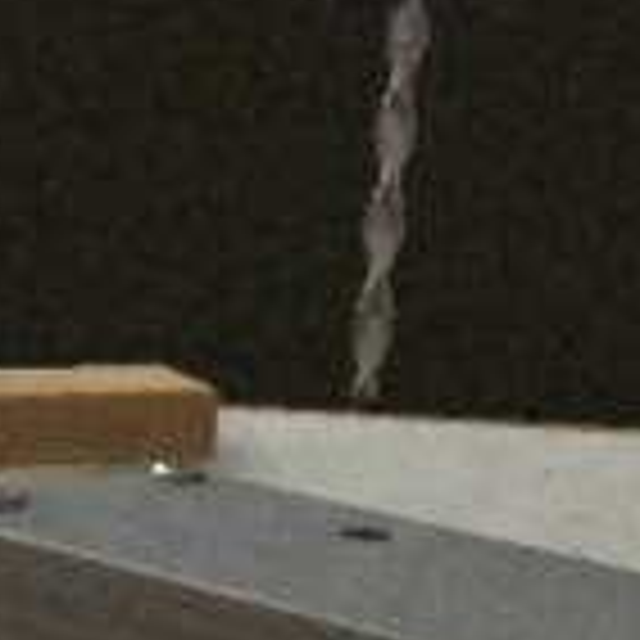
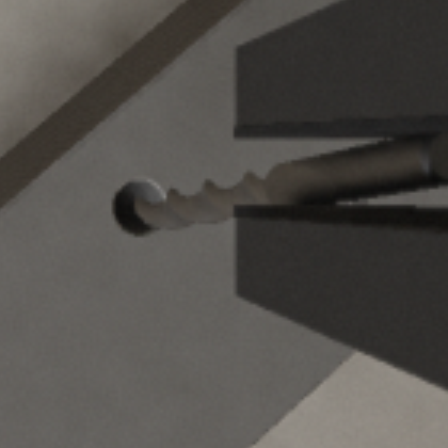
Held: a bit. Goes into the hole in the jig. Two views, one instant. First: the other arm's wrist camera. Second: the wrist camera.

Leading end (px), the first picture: (364, 397)
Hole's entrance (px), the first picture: (368, 533)
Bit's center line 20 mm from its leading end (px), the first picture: (391, 161)
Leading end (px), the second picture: (148, 213)
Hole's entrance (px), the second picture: (140, 206)
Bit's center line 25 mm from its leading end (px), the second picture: (259, 192)
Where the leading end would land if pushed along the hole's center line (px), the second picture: (104, 214)
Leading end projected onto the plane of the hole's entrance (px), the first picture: (355, 525)
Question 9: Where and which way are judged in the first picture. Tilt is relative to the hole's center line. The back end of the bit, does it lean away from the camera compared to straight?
Yes
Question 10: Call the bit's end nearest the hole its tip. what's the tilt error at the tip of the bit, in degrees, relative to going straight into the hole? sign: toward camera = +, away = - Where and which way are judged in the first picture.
+3°
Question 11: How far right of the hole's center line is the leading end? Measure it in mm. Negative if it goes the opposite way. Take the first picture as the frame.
-1.1
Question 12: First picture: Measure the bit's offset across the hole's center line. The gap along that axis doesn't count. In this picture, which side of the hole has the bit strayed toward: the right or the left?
It has strayed toward the left.
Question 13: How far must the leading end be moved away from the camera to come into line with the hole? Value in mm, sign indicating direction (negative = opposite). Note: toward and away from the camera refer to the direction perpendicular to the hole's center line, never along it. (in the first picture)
-3.2
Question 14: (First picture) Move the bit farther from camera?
No
